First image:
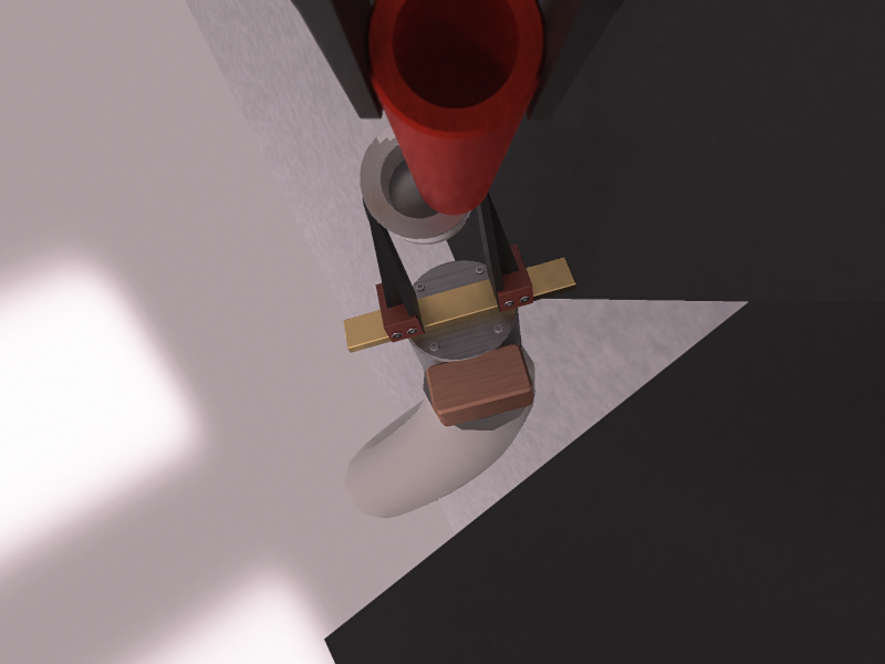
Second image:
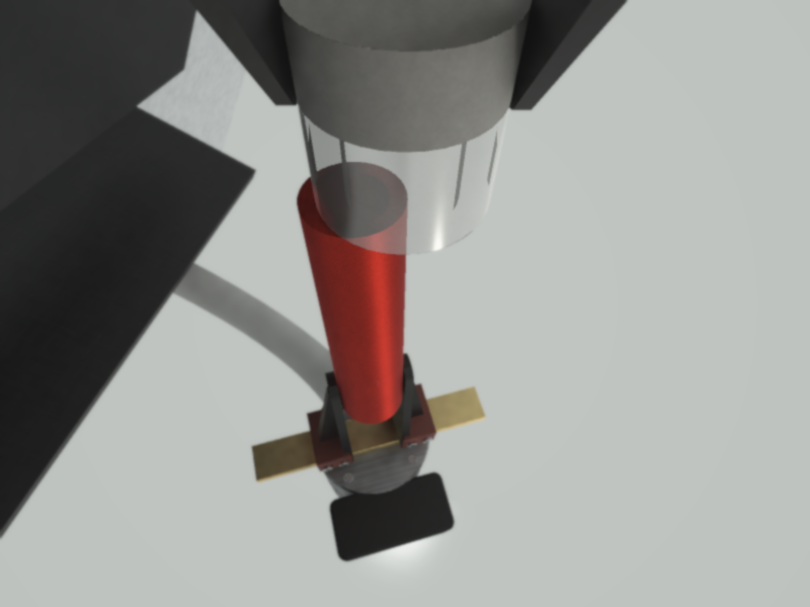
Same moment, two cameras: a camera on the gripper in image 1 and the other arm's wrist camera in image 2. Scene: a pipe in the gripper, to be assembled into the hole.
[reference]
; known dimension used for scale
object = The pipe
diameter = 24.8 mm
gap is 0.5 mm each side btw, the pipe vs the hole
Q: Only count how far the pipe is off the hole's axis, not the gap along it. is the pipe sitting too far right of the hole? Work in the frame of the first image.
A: yes
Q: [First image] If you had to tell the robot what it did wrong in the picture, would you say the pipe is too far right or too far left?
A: I'd say it's too far right.
